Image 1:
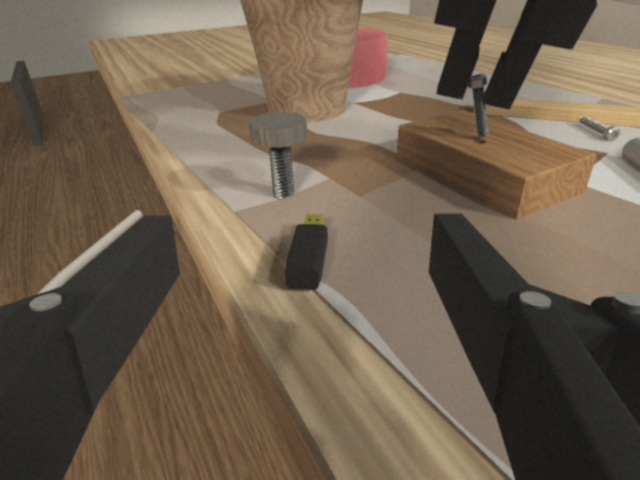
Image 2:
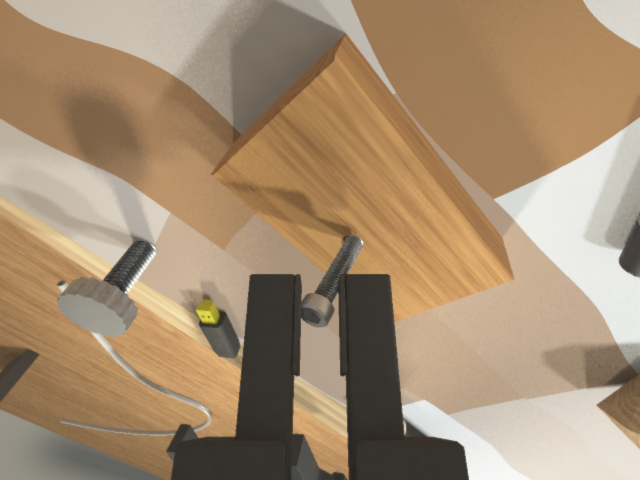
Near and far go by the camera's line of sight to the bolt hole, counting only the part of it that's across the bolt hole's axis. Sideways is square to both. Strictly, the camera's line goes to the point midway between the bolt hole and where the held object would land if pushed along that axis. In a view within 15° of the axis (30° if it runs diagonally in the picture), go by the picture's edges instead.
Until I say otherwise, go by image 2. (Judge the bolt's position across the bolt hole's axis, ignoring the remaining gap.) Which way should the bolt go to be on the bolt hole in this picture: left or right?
left
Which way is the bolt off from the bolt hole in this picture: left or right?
right
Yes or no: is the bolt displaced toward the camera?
Yes
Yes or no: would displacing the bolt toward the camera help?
No
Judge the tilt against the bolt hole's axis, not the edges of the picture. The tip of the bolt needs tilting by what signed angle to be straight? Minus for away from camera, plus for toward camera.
-1.8°
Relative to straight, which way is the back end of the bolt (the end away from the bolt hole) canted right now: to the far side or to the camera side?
Far side
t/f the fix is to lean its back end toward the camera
true
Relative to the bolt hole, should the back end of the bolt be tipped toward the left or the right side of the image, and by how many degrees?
Toward the right side, 14.7 degrees
